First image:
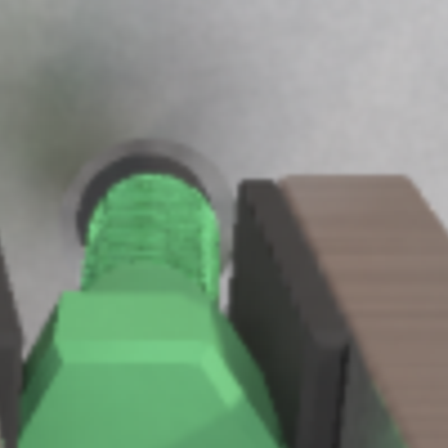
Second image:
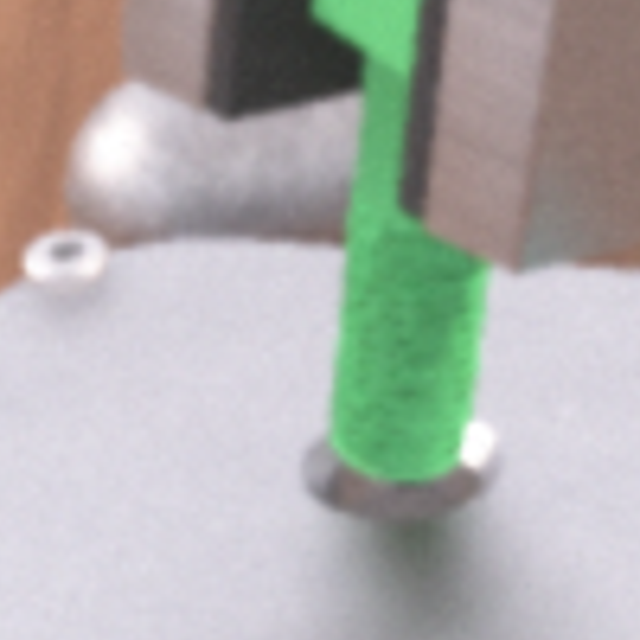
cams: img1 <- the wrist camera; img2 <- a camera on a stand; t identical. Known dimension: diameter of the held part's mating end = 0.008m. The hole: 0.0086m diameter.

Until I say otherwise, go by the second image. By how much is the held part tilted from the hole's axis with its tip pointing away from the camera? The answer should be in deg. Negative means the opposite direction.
9
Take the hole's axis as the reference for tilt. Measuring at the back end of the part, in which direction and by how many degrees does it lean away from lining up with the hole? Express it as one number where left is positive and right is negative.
-8°
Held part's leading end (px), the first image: (154, 234)
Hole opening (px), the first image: (148, 226)
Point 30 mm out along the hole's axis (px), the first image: (264, 400)
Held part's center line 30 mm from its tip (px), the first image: (140, 413)
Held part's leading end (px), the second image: (398, 436)
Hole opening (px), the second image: (400, 465)
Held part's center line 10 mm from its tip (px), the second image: (414, 298)
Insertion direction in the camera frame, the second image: [0.09, 0.82, 0.56]
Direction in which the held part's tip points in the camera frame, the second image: [-0.06, 0.72, 0.69]
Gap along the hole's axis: 1.9 mm
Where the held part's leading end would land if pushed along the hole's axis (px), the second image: (400, 465)
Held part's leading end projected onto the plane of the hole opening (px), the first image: (148, 225)
